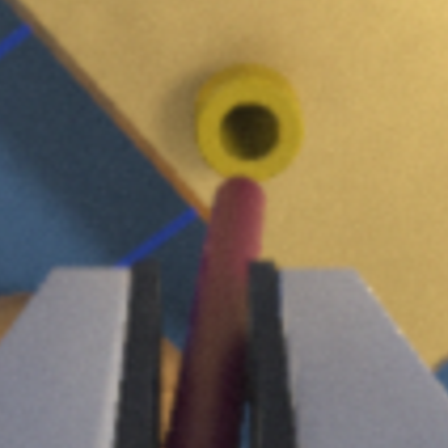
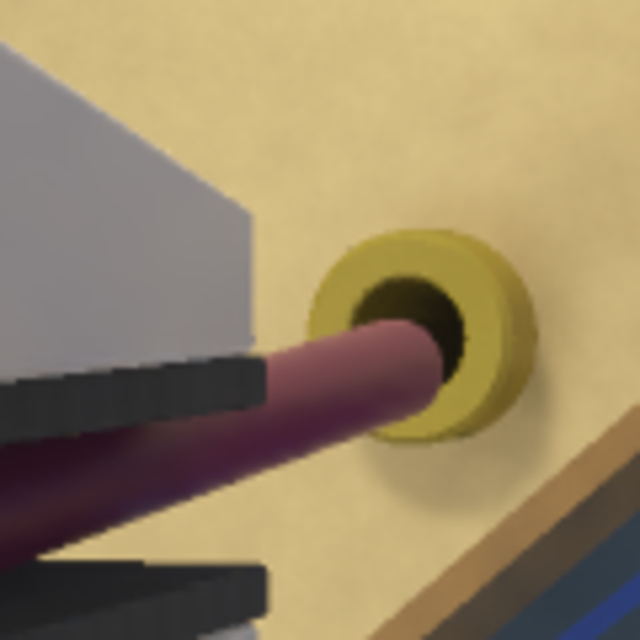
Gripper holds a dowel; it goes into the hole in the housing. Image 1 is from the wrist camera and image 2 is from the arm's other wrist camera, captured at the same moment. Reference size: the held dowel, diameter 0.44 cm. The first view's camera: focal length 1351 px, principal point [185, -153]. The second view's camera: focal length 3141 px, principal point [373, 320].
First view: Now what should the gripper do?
Swing the dowel's tail end 4.5° right and 3.9° to the far side, pivoting on its tip. Move the dowel 1 mm right and 2 mm to the near side. Then guide it straight in.
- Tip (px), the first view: [239, 200]
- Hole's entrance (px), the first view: [249, 132]
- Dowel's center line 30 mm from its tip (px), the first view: [213, 376]
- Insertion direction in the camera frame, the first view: [0.01, -0.16, 0.99]
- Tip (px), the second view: [395, 369]
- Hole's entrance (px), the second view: [406, 338]
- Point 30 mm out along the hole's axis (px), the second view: [160, 361]
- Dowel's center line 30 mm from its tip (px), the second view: [76, 475]
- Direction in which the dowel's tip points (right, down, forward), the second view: [0.37, -0.11, 0.92]
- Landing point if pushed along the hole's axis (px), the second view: [456, 361]
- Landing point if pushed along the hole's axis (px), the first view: [237, 157]
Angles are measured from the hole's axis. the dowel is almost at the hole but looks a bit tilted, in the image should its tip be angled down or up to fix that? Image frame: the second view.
its tip should be angled down.
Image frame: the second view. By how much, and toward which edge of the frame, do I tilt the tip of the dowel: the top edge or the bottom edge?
4.4° toward the bottom edge
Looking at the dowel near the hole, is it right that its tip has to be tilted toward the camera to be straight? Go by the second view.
No
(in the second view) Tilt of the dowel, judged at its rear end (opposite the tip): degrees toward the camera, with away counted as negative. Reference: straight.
-4.0°
